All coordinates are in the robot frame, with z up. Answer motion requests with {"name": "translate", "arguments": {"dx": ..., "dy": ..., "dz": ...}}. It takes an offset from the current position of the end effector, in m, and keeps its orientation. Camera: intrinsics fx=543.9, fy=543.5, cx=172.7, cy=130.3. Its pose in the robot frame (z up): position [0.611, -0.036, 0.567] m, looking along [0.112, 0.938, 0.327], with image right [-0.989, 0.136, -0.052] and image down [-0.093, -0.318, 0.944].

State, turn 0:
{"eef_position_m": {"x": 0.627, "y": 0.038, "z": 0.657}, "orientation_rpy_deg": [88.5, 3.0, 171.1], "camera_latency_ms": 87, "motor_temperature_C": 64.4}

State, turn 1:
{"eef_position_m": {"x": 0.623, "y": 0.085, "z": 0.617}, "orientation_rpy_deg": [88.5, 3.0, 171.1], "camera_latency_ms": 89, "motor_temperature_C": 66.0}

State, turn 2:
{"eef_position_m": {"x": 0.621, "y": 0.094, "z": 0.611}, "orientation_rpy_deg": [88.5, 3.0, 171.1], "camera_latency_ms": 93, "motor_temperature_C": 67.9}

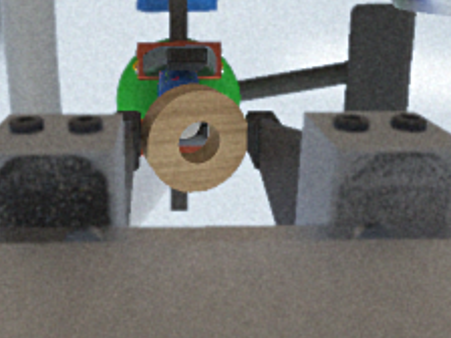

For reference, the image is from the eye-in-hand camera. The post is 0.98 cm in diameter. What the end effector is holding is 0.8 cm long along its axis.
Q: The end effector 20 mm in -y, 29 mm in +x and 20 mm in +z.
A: {"name": "translate", "arguments": {"dx": 0.029, "dy": -0.020, "dz": 0.020}}
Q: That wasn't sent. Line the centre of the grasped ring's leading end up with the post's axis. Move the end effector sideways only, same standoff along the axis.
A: {"name": "translate", "arguments": {"dx": 0.000, "dy": 0.000, "dz": 0.004}}
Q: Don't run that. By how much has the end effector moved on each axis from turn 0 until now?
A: {"x": -0.006, "y": 0.056, "z": -0.046}
